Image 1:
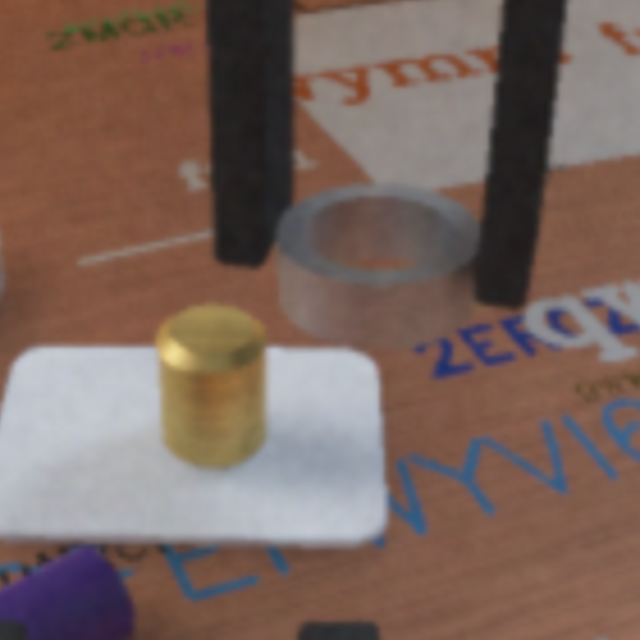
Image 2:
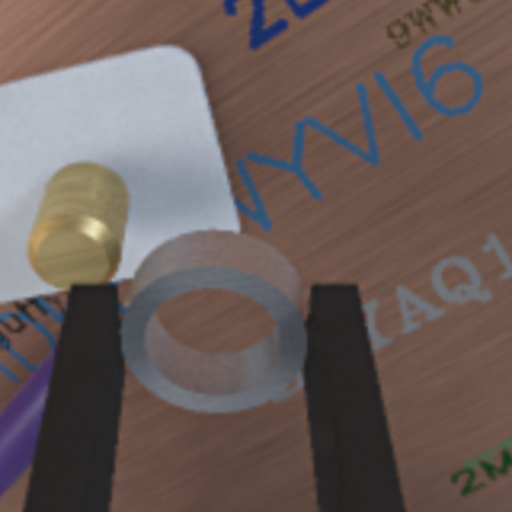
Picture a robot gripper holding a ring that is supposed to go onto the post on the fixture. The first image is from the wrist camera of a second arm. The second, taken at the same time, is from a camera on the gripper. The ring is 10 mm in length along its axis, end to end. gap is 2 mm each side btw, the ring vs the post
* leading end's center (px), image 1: [379, 295]
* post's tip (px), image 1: [211, 329]
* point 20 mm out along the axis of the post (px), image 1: [208, 215]
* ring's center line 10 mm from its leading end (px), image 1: [379, 233]
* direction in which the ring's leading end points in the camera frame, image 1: [0.08, 0.72, 0.68]
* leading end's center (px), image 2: [217, 304]
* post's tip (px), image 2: [72, 261]
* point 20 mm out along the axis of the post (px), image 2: [54, 335]
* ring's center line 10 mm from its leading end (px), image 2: [213, 342]
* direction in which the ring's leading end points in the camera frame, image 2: [0.05, -0.54, 0.84]
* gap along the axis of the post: 11.2 mm
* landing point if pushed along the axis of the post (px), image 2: [216, 263]
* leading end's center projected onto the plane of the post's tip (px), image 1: [375, 357]
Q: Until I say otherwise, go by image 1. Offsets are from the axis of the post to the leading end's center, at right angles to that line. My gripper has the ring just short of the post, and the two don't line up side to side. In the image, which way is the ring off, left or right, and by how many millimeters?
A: Right, 24.3 mm
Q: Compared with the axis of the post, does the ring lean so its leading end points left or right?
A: right
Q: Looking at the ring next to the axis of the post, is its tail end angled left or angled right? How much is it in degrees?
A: 3 deg left
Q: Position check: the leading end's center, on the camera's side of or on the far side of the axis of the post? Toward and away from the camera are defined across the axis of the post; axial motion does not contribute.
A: camera's side
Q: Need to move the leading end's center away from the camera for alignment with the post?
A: yes
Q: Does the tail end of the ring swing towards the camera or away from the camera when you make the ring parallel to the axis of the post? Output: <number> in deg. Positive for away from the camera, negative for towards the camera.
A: -3
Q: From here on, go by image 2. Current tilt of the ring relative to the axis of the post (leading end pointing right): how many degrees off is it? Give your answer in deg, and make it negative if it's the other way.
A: +3
